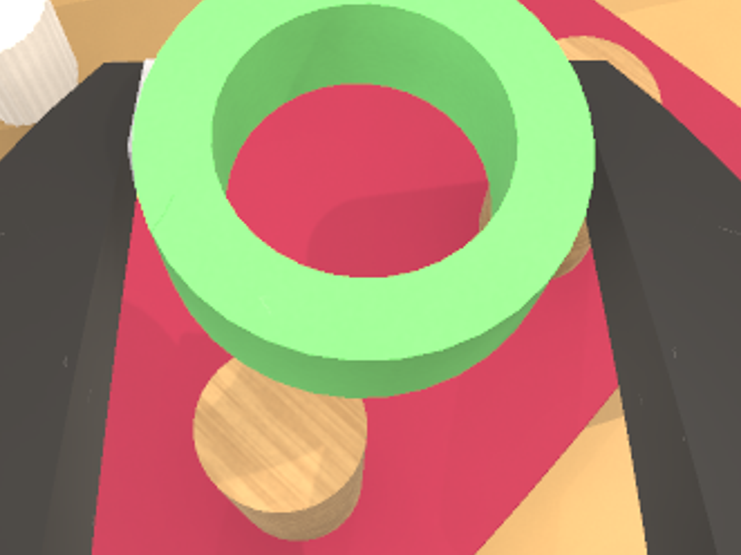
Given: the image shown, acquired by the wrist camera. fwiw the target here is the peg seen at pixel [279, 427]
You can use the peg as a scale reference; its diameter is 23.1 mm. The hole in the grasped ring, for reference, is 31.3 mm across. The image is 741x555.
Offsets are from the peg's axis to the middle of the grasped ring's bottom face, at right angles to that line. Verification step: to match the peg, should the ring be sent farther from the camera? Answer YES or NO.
NO
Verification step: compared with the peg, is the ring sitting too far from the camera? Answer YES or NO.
YES
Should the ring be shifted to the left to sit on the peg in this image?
Yes
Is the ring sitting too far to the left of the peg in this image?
No
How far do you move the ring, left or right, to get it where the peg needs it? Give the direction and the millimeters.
12.6 mm left
